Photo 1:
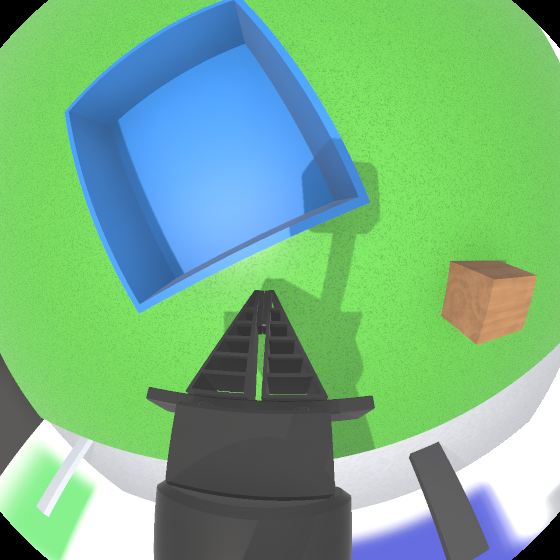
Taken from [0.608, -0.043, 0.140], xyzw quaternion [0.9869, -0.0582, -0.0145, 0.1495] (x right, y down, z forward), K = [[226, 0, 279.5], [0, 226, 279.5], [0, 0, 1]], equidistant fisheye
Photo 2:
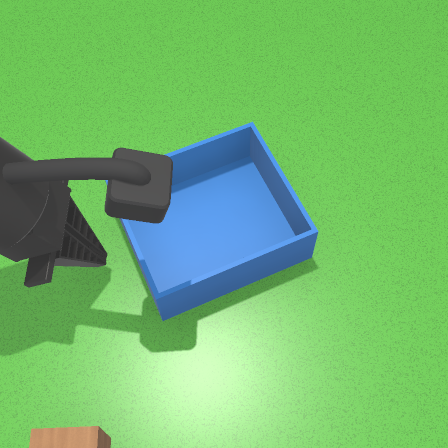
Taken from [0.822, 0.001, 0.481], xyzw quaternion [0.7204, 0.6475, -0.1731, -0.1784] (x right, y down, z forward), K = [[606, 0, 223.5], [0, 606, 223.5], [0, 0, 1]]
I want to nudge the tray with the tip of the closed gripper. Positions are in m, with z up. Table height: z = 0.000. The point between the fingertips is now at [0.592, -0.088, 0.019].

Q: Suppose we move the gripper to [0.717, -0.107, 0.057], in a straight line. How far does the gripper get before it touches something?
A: All the way

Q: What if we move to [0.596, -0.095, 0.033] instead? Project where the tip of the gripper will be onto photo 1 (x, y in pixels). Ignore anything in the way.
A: [272, 317]
